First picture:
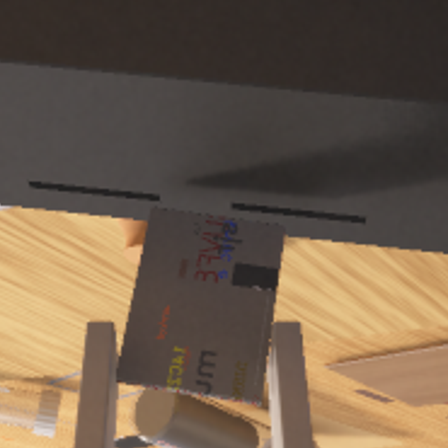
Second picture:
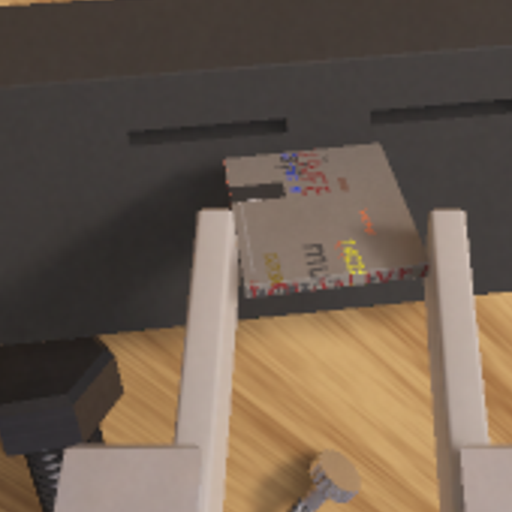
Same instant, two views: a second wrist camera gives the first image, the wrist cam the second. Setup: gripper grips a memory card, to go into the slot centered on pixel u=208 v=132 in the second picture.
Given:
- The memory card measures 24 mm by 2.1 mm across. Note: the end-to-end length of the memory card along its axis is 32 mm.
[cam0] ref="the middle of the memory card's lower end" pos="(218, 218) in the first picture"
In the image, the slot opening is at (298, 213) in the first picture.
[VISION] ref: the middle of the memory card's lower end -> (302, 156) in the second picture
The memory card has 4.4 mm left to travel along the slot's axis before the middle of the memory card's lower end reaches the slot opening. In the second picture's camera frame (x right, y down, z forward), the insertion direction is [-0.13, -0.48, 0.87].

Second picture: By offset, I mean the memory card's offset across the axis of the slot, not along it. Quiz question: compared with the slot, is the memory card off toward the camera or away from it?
Away from it
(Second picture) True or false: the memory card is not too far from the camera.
False
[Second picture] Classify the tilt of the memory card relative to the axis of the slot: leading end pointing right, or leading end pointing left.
Left
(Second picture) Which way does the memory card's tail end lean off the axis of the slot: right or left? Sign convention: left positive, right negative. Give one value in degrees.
-2
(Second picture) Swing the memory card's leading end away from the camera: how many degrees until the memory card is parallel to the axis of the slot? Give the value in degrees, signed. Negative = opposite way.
0
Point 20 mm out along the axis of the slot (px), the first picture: (288, 316)
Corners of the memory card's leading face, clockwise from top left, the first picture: (151, 206), (286, 225), (285, 230), (152, 211)
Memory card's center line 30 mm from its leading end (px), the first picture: (189, 381)
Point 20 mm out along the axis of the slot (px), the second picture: (213, 201)
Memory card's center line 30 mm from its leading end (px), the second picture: (336, 272)
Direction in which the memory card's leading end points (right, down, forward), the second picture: [-0.17, -0.48, 0.86]
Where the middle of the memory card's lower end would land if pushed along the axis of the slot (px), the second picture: (299, 142)
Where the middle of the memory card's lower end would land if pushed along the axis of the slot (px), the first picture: (221, 196)
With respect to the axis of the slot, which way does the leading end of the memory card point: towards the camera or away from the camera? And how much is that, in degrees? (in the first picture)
0 degrees
